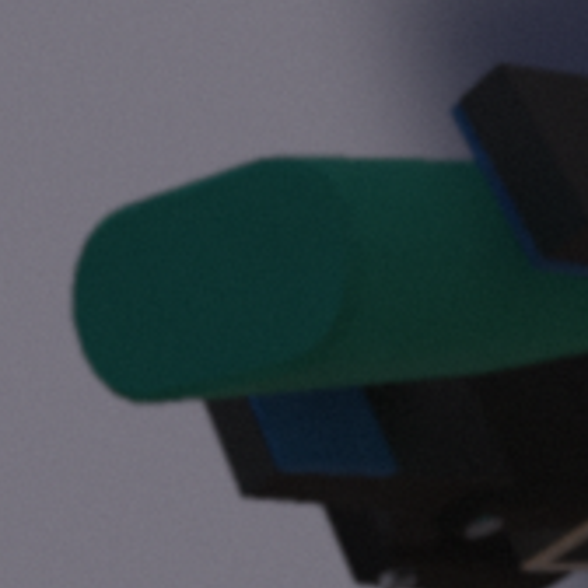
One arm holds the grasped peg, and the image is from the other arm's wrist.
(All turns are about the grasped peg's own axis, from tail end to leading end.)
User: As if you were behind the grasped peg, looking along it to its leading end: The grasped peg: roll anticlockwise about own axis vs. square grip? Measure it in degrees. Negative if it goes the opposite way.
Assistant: +22

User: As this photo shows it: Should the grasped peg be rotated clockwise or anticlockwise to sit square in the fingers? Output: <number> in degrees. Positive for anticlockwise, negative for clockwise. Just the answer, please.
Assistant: +22

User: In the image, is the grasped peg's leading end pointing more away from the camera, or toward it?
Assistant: Toward
